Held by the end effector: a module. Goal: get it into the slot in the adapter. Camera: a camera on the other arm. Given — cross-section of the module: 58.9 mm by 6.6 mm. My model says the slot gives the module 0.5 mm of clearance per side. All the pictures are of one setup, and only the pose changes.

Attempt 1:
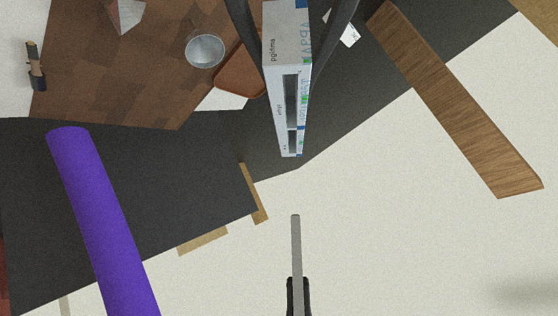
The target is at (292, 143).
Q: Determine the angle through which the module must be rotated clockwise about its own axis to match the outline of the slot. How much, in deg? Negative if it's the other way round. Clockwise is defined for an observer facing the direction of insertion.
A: 0

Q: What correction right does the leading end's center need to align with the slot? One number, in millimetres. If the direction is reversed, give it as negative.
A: 0.0
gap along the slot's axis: 62.3 mm

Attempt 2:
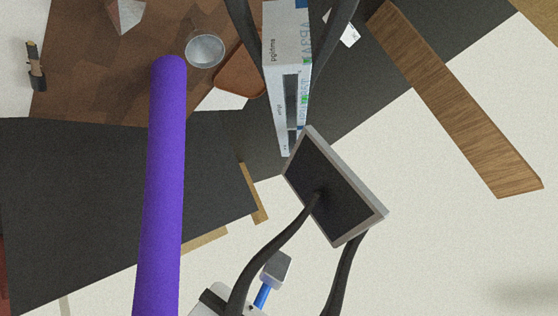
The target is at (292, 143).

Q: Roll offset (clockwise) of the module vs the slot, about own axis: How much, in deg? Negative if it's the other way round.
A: 27

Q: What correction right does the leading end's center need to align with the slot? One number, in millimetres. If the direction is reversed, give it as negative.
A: -0.5
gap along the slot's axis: 11.9 mm

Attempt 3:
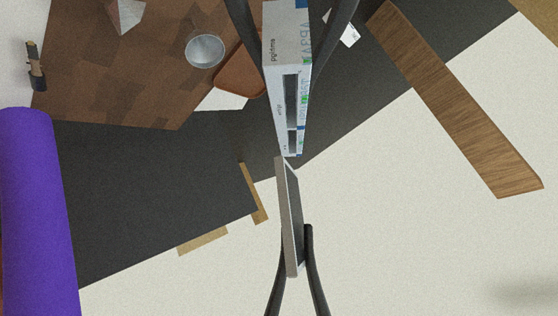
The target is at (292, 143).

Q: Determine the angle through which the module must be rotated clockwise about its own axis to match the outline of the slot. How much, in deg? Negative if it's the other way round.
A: 11

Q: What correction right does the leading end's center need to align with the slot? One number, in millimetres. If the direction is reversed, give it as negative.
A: 5.1
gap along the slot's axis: 23.0 mm

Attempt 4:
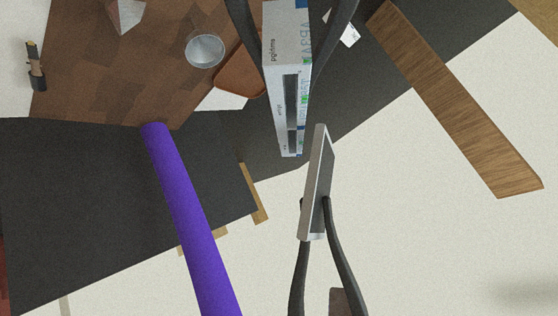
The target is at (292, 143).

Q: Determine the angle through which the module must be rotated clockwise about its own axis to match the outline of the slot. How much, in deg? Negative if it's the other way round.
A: 18

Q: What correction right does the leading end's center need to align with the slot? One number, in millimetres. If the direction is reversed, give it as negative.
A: -30.2
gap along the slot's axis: 4.5 mm

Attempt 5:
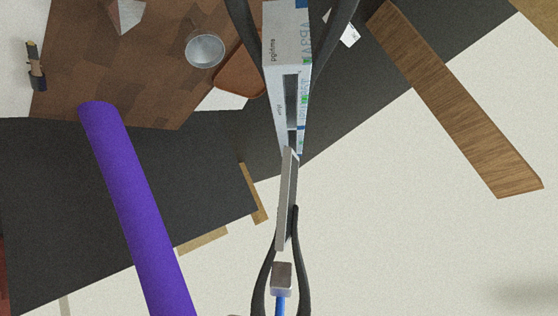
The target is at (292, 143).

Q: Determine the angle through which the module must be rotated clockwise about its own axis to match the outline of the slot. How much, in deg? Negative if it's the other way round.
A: 7

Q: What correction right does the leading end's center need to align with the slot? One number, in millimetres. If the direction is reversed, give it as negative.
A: 0.0
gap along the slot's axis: 8.3 mm

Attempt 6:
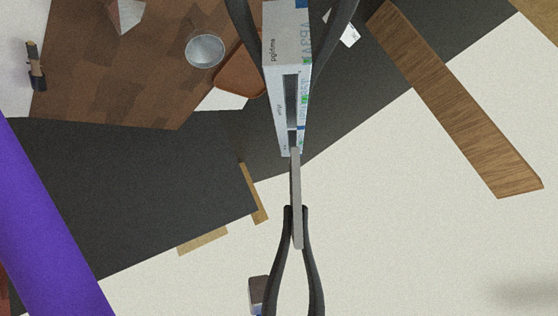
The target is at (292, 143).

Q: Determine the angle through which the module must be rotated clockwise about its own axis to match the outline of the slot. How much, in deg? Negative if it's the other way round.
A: -3

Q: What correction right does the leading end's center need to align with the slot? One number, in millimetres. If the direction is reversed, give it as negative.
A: -0.5
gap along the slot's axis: 7.9 mm

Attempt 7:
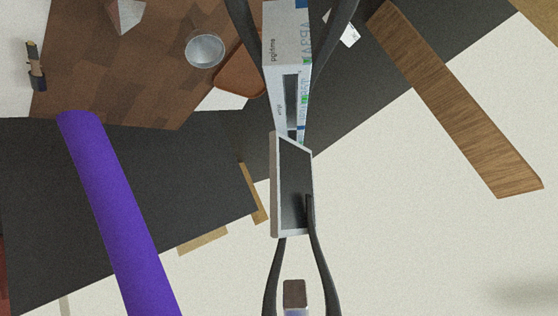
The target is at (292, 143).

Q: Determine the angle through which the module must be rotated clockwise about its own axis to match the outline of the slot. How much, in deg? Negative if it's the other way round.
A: 31

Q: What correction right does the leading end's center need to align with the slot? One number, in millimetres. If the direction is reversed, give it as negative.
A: -0.6
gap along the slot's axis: 0.6 mm

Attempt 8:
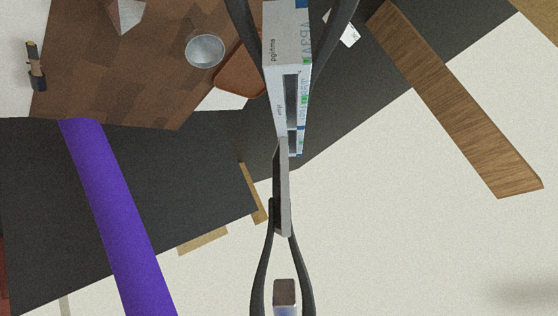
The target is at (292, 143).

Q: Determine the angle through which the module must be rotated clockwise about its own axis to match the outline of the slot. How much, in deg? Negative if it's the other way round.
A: -13

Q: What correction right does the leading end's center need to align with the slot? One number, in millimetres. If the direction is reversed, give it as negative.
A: 12.8
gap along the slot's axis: 0.9 mm
